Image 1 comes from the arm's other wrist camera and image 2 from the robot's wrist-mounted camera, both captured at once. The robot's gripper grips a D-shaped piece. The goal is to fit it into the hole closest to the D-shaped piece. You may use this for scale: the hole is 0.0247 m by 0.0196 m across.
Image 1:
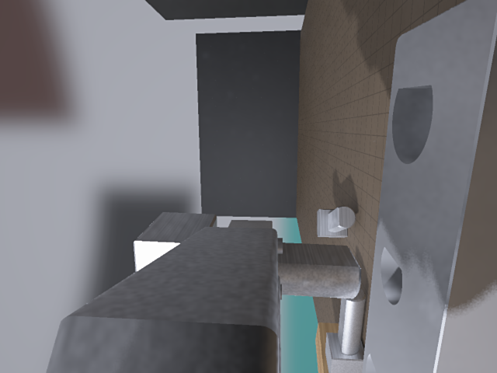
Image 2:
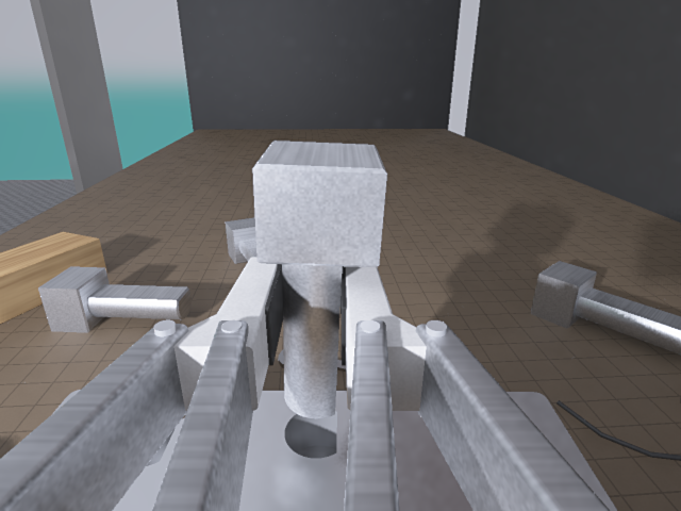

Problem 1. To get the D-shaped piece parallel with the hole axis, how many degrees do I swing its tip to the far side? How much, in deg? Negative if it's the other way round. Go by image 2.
-2

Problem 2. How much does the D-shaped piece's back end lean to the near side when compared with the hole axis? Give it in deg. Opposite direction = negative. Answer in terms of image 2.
2

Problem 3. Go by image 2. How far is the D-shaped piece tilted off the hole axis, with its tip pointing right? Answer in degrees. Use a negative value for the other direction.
-2

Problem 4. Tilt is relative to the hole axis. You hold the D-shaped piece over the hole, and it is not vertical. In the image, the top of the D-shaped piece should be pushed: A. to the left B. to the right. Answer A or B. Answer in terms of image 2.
A

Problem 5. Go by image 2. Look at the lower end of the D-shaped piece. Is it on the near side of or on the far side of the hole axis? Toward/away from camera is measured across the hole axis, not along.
far side
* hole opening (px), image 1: (390, 273)
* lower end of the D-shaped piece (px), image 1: (353, 269)
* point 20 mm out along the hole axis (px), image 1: (341, 271)
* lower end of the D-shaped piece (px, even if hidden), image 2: (316, 396)
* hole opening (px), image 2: (317, 431)
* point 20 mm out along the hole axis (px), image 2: (316, 388)
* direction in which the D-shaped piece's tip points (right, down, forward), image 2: [-0.04, 0.90, 0.42]
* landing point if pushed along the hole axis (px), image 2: (317, 426)
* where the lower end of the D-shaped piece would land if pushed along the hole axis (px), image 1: (388, 271)
